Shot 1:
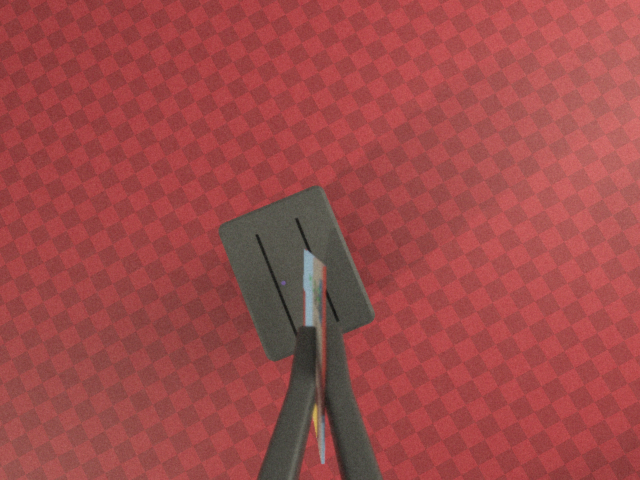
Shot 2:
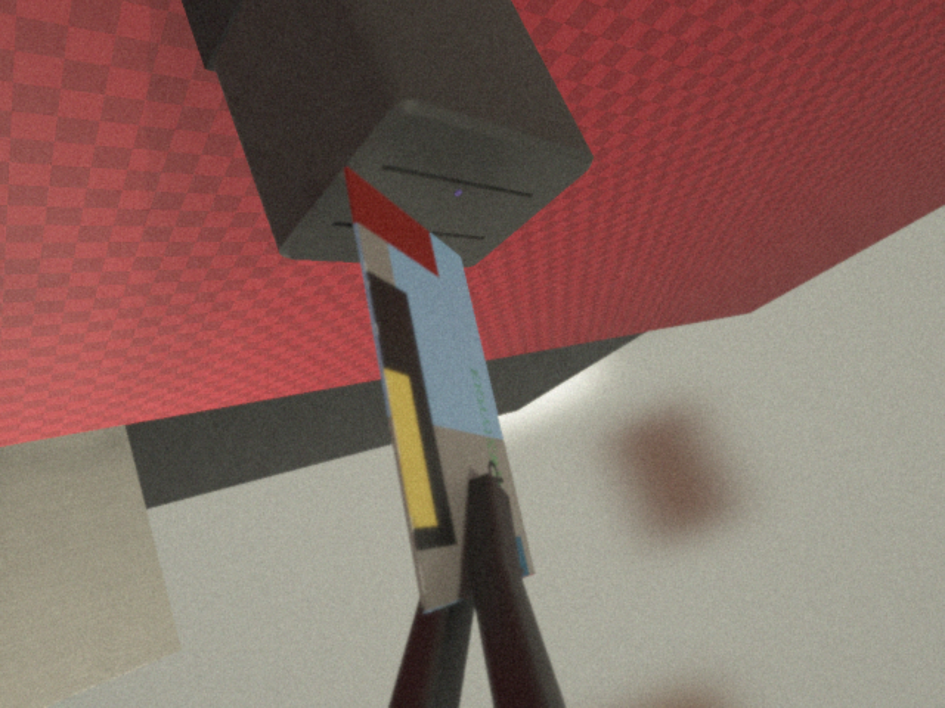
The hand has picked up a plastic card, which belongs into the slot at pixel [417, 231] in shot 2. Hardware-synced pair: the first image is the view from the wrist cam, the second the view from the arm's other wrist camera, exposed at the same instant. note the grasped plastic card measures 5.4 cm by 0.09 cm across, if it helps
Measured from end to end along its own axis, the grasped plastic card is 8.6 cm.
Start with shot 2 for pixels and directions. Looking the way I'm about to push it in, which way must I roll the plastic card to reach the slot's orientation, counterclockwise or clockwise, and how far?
Counterclockwise, 22°.
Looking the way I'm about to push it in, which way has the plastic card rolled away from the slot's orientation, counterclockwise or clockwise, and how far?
Clockwise, 22°.
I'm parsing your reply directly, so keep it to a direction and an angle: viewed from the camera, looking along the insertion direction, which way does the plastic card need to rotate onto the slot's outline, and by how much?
counterclockwise 22°
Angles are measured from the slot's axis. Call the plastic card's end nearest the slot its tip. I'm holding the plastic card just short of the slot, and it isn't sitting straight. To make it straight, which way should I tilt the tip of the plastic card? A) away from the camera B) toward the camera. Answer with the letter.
B
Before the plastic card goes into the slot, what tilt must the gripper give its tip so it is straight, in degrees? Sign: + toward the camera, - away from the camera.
+3°
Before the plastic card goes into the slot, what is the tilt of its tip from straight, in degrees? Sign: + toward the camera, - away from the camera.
-3°
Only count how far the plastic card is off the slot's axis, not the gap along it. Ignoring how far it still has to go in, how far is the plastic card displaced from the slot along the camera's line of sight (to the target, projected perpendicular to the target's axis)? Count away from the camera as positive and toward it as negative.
-18.1 mm
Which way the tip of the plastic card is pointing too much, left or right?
It points too much to the right.
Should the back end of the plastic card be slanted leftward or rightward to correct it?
It should be slanted rightward.
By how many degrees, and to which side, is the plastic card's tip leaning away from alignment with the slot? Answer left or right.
10 degrees, right
